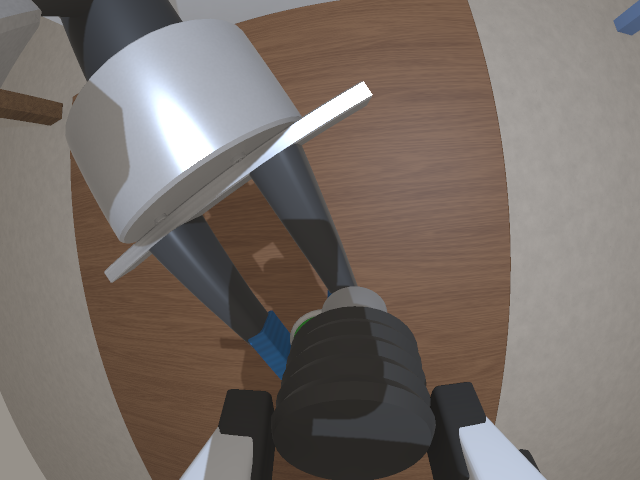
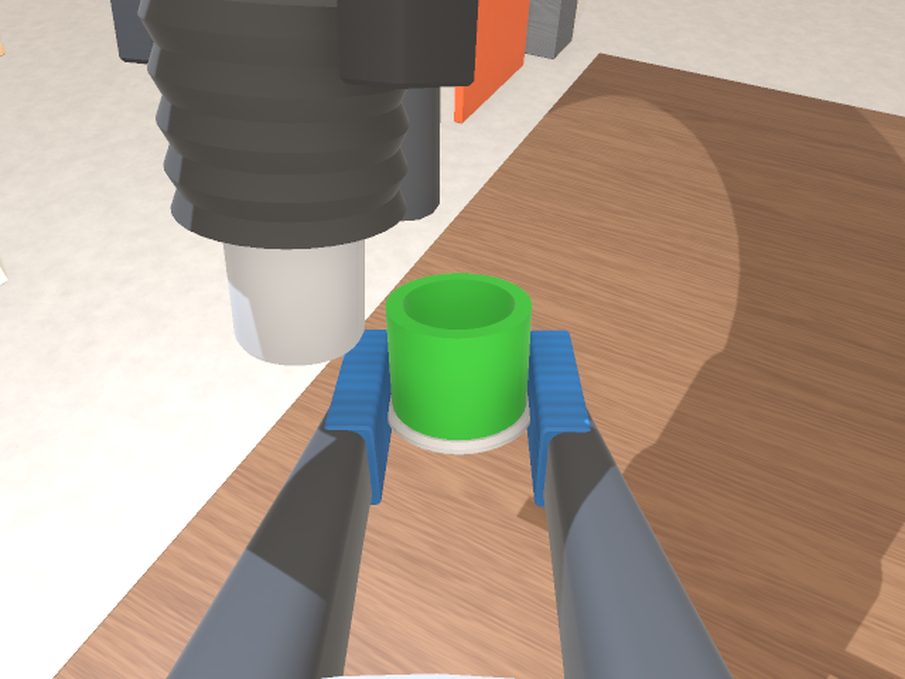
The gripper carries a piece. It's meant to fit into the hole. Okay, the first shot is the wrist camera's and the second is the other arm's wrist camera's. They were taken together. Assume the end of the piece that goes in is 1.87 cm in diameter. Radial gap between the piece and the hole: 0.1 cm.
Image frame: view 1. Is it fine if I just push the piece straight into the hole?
No. Swing the piece's rear end 5° to the right, pivoting on its tip. Shift the piece 10.2 mm to the left and 30.4 mm further from the camera. Then slide it straight in.
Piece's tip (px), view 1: [354, 313]
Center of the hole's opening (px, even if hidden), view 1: [327, 377]
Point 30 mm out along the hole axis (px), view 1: [328, 447]
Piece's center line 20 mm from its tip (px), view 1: [354, 359]
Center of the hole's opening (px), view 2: [458, 302]
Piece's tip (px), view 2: [301, 331]
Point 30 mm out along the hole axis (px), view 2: [457, 133]
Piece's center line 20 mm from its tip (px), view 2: [293, 202]
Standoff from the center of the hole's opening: 6.2 mm
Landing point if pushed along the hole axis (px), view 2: [306, 367]
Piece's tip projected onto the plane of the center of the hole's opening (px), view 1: [352, 302]
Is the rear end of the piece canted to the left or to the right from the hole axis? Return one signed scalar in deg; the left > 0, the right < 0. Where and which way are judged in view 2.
-4
